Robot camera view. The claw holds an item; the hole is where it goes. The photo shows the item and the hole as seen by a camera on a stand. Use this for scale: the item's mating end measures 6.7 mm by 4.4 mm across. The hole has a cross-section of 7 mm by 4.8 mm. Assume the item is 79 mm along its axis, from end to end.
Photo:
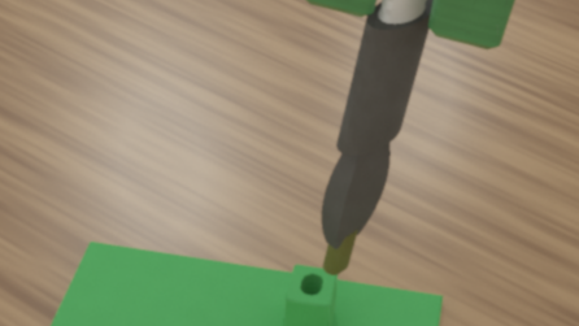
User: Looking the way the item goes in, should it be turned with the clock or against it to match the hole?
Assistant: Against it
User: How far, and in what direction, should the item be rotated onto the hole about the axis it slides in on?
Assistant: 32 degrees counterclockwise
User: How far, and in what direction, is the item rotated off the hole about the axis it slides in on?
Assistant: 32 degrees clockwise
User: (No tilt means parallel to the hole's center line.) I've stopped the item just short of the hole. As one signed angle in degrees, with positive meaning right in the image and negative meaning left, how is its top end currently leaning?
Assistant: 7°
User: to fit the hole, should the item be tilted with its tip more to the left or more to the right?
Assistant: right
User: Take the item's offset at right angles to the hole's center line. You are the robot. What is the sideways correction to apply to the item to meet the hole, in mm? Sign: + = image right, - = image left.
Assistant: -4.9 mm
